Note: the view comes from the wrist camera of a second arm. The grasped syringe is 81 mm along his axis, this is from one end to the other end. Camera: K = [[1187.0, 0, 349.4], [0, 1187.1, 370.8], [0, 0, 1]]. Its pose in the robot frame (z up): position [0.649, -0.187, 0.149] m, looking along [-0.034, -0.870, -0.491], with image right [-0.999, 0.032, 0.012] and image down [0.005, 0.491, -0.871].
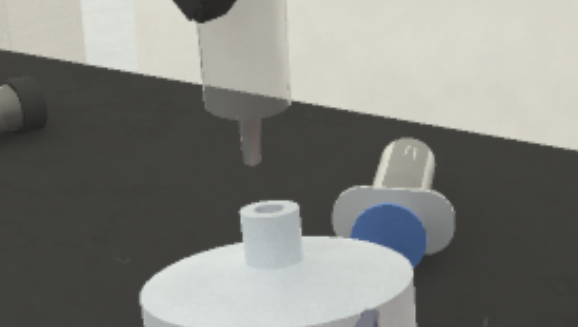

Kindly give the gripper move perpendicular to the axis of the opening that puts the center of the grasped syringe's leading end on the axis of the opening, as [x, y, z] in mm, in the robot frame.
[-2.6, 0.5, 0.3]

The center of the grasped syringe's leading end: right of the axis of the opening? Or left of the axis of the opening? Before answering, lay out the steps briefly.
Tip at (252, 161), opening at (269, 208)
Gap along the axis ≈ 11.0 mm
Pushed straight in, it lands at (257, 209)
Its miss has a component of 11.6 px left
Scale that way ≈ 4.44 px/mm
Offset = 11.6 / 4.44 = 2.6 mm
=> Left

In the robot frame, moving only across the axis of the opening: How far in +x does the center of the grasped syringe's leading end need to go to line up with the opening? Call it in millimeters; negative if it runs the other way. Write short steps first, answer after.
Move right ≈ 2.6 mm, along [-0.99, -0.07, 0.08]
Move away from the camera ≈ -0.6 mm, along [0.06, -0.99, -0.10]
x: 2.6 × -0.99 + -0.6 × 0.06 = -2.6 mm
=> -2.6

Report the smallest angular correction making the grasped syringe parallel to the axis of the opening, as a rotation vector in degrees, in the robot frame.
[12, 3, -1]

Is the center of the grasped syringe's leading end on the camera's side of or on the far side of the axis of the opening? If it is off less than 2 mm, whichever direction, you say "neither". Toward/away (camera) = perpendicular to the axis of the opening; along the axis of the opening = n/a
neither

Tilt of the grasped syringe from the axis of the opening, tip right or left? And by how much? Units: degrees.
Left, 2°

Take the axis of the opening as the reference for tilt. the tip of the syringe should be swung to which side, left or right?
right

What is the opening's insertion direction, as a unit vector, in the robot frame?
[-0.09, 0.10, -0.99]

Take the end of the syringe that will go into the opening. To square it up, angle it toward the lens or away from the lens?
Toward the lens

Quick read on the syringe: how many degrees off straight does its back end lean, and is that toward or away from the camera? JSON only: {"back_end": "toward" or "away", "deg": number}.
{"back_end": "toward", "deg": 13}

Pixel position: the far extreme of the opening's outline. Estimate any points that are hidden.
(268, 204)

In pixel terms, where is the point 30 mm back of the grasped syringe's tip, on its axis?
(242, 29)

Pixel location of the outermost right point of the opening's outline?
(284, 207)

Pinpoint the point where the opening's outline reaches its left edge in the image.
(253, 210)

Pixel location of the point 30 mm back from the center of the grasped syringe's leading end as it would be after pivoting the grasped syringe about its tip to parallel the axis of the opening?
(236, 21)

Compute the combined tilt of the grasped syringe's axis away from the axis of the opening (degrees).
13°
